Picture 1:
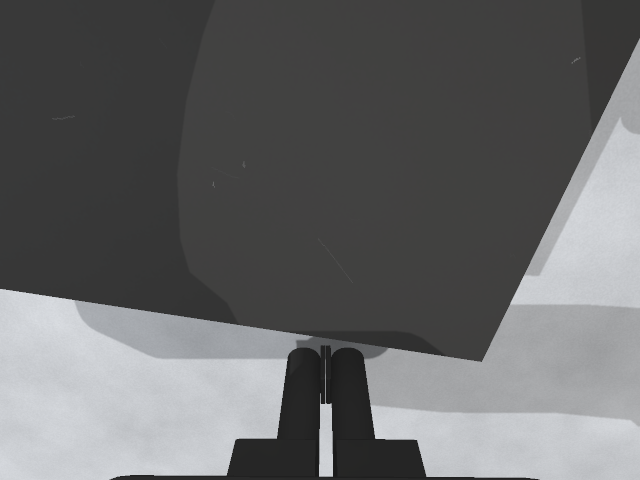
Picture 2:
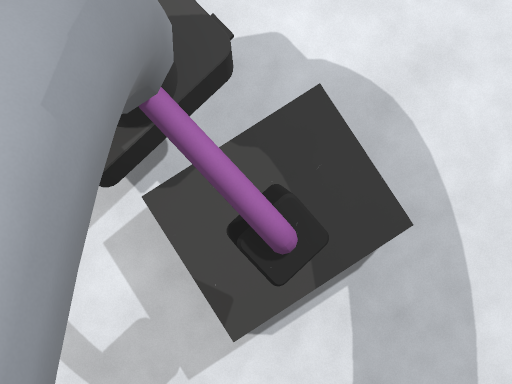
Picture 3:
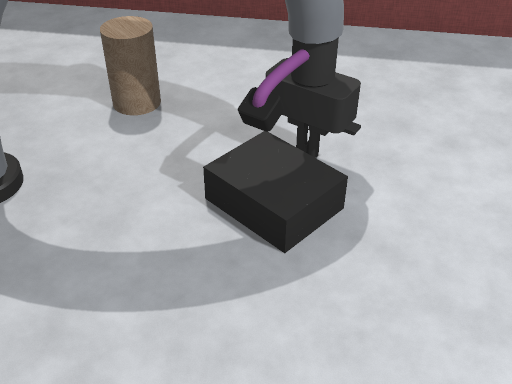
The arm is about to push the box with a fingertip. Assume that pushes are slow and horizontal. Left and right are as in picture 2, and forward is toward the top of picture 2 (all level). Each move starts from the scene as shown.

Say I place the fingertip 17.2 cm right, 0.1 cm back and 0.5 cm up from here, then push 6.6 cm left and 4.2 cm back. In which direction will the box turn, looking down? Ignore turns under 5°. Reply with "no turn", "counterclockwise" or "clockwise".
no turn

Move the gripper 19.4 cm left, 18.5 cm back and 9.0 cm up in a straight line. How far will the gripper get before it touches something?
About 24.1 cm

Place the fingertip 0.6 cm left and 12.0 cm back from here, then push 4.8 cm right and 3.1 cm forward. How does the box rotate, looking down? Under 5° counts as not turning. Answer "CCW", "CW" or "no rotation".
no rotation

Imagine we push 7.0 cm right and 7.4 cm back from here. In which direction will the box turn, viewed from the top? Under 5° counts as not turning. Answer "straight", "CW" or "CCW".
CCW

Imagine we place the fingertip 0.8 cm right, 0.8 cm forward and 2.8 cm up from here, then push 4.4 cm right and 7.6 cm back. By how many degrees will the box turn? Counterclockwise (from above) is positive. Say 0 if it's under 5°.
22

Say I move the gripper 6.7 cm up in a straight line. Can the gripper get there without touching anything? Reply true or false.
true

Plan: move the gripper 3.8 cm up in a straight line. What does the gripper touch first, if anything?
Nothing

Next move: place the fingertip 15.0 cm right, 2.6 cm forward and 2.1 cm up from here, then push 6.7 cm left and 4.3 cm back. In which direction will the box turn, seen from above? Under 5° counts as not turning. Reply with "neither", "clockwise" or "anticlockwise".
anticlockwise

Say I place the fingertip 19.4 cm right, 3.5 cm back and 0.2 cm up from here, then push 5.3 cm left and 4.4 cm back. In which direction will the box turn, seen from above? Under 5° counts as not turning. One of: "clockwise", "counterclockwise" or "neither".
clockwise

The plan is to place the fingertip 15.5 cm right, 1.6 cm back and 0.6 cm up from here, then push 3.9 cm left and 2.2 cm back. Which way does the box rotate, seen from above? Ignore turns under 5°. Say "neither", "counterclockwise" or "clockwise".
neither

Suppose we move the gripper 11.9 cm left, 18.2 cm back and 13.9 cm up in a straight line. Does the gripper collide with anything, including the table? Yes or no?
No
